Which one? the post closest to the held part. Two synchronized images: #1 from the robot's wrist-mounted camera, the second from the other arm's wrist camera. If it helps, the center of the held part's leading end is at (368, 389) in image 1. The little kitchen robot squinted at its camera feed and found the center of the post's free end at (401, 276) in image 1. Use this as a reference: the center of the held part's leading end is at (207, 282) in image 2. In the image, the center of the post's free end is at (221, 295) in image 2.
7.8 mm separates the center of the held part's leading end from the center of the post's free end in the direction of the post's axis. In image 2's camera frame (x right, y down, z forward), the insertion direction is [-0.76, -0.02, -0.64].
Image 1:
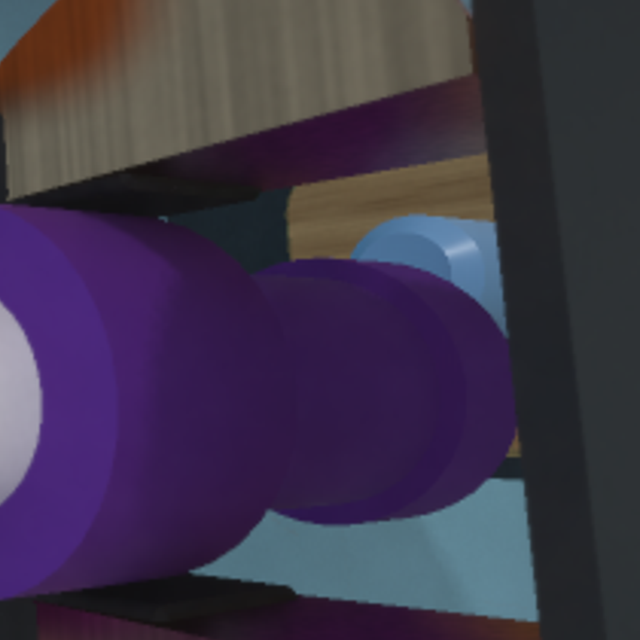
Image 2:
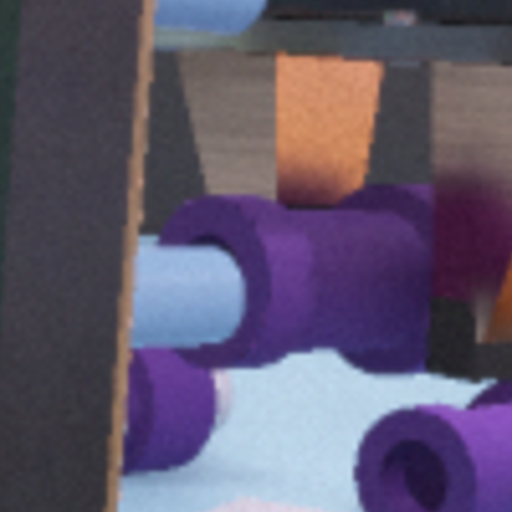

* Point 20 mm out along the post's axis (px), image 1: (275, 269)
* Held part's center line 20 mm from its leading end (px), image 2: (310, 280)
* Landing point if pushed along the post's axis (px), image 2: (164, 283)
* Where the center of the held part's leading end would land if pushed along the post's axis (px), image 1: (415, 387)

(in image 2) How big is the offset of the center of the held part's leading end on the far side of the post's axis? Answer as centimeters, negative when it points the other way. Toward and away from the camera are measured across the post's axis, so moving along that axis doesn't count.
+1.07

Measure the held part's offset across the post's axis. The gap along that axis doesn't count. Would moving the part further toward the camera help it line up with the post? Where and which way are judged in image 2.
Yes

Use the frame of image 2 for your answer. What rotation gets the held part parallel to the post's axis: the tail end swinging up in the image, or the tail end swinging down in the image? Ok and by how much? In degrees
0.0 deg

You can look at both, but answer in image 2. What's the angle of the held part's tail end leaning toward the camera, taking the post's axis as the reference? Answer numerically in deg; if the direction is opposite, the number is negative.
+0.2

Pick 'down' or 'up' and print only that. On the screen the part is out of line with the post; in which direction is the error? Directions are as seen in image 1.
down

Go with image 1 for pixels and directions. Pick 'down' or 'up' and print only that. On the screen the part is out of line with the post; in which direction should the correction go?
up
